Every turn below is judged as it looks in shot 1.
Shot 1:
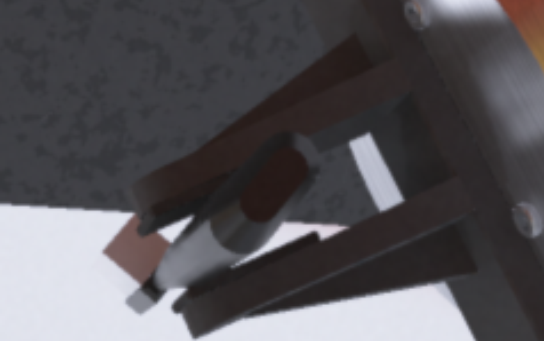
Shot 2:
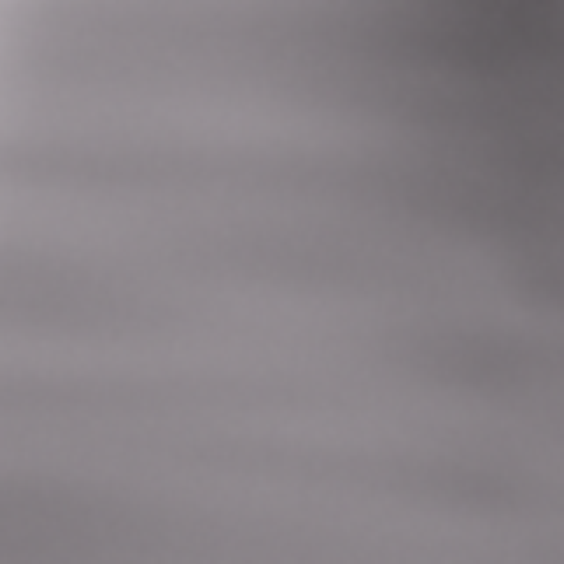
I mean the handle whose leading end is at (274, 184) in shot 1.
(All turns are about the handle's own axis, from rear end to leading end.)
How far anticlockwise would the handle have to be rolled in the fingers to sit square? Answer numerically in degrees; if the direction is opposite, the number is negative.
-26.2

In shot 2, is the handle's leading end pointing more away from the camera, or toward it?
away

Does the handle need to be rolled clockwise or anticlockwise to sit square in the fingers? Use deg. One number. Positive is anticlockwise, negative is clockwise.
-26.2
